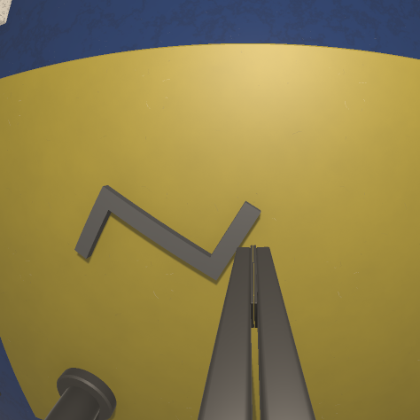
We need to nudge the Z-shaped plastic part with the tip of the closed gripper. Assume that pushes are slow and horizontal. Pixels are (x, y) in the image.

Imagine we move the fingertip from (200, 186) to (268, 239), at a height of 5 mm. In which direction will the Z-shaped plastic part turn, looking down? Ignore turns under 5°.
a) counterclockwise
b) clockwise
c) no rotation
b
